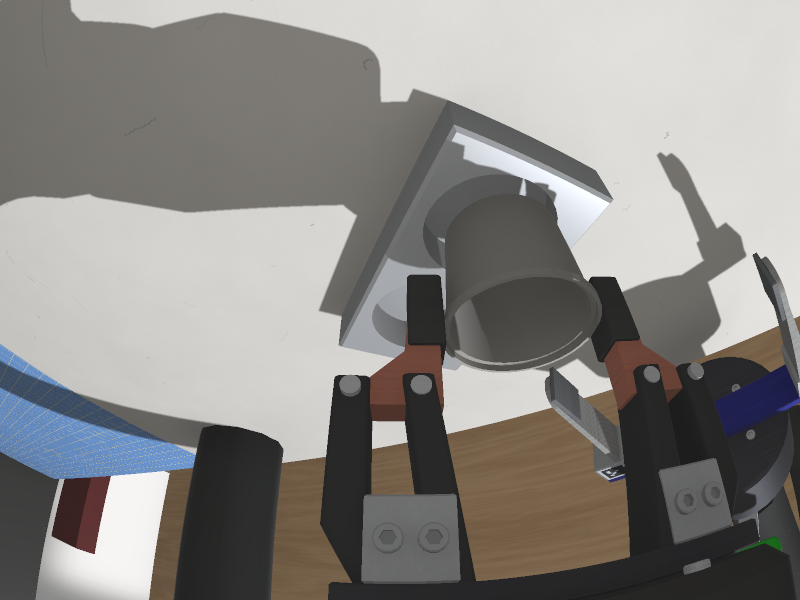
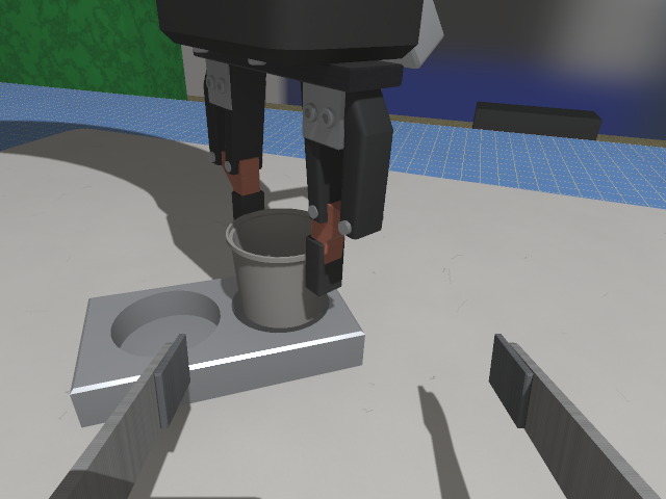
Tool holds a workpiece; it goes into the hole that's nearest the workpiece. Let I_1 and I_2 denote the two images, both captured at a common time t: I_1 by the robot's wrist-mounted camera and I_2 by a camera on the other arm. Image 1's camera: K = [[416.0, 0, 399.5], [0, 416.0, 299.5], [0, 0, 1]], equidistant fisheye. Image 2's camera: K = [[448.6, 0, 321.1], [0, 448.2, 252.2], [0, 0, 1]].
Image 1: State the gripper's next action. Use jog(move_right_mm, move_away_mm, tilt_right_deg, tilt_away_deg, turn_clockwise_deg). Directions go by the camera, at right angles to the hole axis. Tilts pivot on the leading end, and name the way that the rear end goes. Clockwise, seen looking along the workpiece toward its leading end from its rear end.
jog(-2.5, -2.4, 0, 0, 0)
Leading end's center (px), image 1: (501, 240)
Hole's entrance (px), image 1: (491, 232)
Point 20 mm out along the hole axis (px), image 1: (502, 278)
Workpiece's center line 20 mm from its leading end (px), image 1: (513, 287)
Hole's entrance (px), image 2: (280, 301)
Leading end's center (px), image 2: (282, 301)
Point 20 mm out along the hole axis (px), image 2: (279, 263)
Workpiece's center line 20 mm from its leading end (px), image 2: (281, 263)
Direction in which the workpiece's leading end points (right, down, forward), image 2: [-0.03, 0.86, 0.50]
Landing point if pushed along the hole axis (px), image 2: (282, 305)
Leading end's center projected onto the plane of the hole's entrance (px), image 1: (500, 235)
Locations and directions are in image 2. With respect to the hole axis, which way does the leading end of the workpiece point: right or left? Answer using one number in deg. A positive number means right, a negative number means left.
0
